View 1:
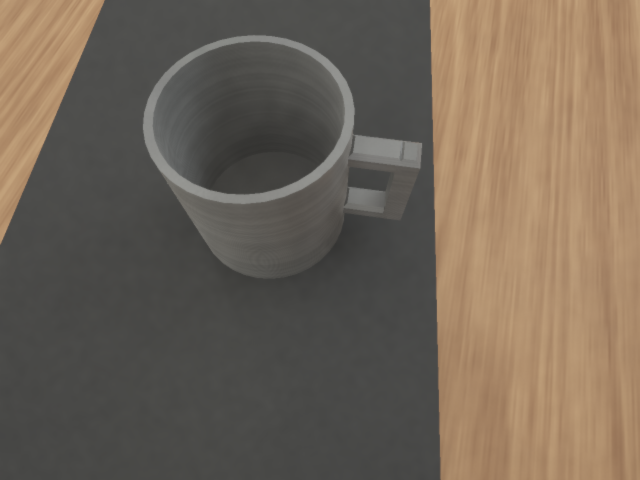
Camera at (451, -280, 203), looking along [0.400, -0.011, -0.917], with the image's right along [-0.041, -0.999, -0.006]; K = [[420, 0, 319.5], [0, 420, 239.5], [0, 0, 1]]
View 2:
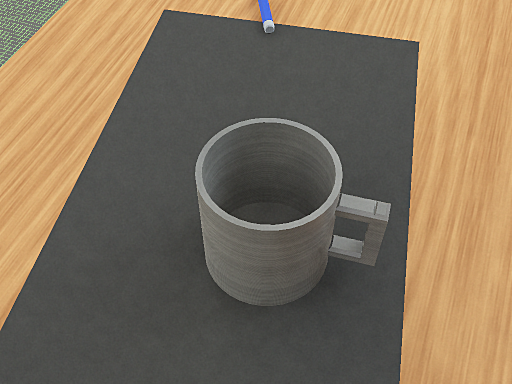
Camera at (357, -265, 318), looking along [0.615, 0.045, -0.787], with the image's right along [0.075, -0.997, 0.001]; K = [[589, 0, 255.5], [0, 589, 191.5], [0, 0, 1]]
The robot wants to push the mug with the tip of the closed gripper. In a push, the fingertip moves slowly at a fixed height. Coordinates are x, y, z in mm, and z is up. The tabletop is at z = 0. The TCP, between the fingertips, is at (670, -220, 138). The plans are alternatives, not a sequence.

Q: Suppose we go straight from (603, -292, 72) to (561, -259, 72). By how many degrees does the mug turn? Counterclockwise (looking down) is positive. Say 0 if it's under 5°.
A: 9

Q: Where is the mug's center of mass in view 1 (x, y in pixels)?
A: (277, 179)

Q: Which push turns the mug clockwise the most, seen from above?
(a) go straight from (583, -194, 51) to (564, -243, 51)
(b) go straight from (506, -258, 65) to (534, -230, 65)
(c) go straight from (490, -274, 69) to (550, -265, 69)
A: (b)

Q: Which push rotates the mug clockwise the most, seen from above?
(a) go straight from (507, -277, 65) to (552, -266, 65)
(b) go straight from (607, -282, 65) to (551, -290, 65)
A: (b)
